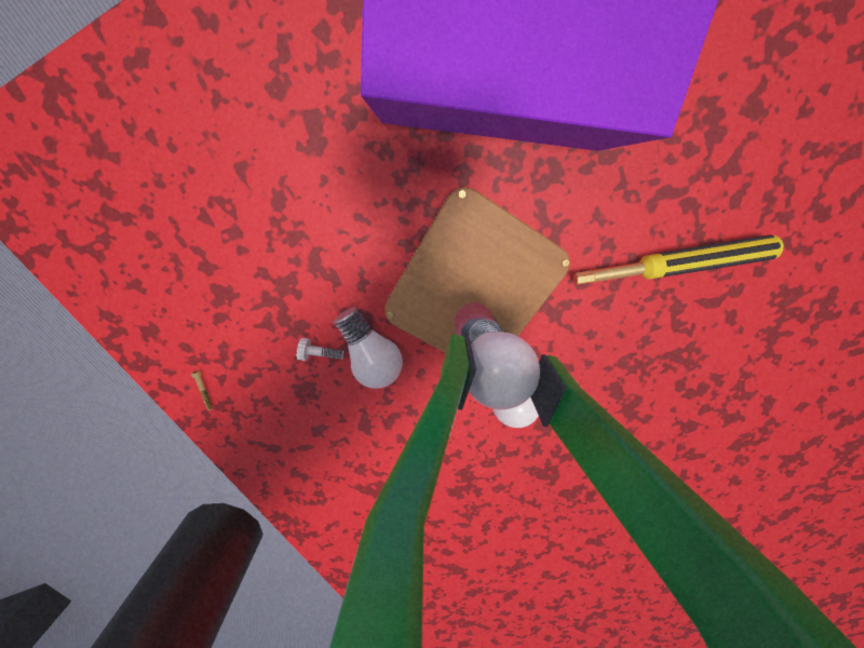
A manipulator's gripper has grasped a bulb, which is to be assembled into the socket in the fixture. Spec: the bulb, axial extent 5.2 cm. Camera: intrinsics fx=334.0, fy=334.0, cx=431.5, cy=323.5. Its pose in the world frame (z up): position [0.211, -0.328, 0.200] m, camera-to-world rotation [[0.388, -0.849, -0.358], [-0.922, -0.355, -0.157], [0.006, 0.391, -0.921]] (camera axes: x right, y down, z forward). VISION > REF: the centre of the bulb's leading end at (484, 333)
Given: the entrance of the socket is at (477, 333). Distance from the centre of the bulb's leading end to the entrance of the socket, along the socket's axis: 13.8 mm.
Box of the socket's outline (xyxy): [461, 318, 493, 348]
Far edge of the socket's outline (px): (482, 347)
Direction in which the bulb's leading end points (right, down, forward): [-0.03, -0.39, 0.92]
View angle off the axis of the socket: 26 degrees
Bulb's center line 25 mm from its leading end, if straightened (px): (492, 356)
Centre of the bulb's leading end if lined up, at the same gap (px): (480, 344)
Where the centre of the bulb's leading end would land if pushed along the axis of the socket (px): (480, 322)
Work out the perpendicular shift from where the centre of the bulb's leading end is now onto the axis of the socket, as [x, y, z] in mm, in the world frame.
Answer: [-6.6, -1.1, 0.0]
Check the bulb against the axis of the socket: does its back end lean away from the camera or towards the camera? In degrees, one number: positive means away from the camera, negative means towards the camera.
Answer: 1
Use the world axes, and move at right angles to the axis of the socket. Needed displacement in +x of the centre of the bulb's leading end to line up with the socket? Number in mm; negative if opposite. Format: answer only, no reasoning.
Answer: -7
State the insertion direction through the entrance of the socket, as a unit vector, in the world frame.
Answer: [0.00, 0.00, -1.00]
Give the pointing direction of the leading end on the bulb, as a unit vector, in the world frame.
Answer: [-0.01, 0.02, -1.00]
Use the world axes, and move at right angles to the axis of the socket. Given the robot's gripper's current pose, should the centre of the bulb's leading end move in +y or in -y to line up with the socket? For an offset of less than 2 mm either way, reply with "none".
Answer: none
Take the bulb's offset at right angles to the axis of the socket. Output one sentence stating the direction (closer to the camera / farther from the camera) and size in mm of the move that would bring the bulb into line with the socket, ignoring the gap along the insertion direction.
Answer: Move it 6 mm farther from the camera.
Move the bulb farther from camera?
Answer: Yes
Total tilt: 1 degree
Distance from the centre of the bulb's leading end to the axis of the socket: 7 mm
